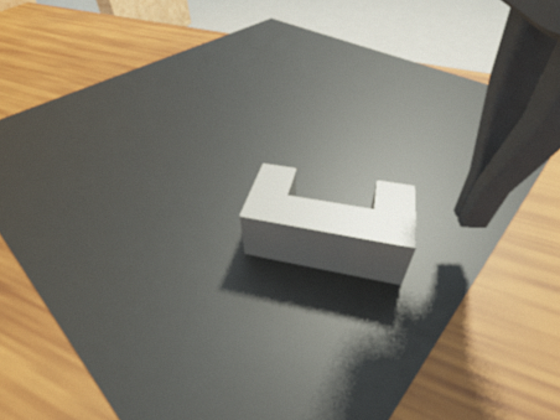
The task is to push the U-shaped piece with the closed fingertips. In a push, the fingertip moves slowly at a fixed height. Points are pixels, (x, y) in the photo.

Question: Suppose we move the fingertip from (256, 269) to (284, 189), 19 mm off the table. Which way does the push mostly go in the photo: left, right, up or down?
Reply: up

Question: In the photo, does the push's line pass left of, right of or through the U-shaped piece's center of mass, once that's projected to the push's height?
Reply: Left of it

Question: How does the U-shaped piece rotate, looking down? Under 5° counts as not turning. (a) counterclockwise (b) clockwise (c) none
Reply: b
